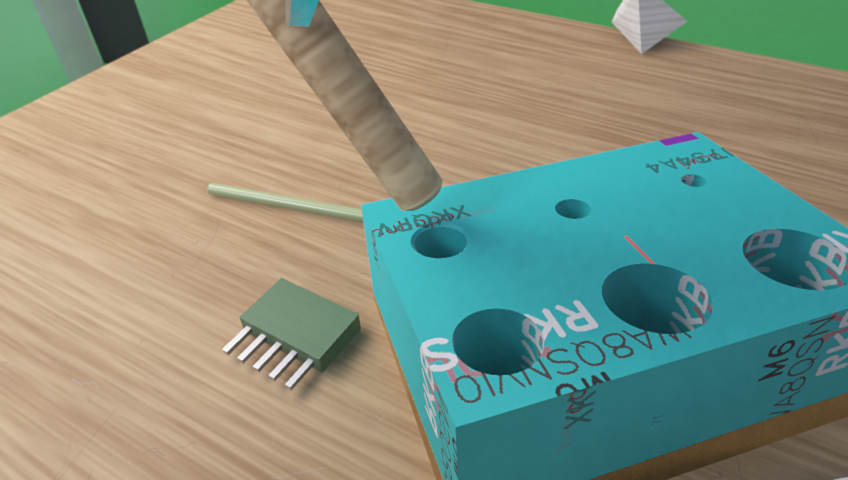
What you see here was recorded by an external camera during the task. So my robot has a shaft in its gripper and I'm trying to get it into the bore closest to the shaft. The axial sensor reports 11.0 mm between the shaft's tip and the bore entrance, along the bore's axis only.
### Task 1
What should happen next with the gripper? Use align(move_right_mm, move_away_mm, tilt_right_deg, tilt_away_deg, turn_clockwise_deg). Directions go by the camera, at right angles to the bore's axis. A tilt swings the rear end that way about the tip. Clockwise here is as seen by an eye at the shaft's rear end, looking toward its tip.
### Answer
align(4.8, -10.1, 30, -11, 0)

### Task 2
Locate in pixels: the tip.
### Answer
[424, 198]

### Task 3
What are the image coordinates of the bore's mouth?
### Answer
[440, 239]

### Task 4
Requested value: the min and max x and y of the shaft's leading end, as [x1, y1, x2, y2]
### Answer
[407, 185, 440, 211]

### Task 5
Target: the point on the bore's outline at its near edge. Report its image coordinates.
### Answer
[441, 256]

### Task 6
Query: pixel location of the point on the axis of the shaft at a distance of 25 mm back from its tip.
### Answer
[383, 140]

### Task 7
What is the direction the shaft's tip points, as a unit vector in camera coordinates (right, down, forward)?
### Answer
[0.55, 0.75, 0.36]

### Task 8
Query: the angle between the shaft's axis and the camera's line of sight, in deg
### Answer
72

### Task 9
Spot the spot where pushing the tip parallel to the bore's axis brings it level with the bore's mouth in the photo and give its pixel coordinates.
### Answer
[425, 224]
